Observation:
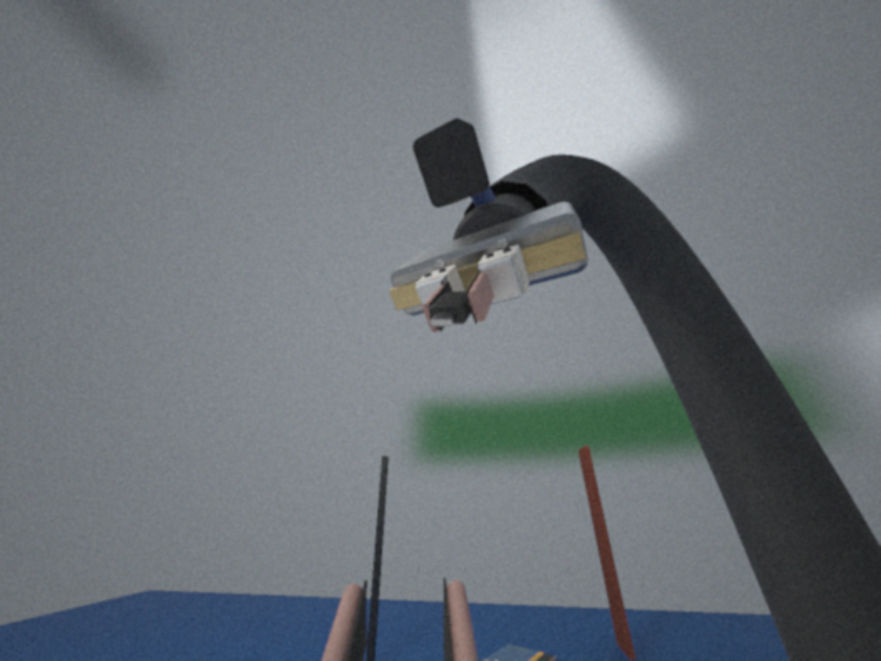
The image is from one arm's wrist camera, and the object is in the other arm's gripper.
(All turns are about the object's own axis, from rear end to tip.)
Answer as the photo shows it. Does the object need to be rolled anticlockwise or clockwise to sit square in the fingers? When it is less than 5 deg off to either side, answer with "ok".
anticlockwise
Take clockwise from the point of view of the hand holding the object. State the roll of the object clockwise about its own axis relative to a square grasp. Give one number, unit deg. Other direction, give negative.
-14.2
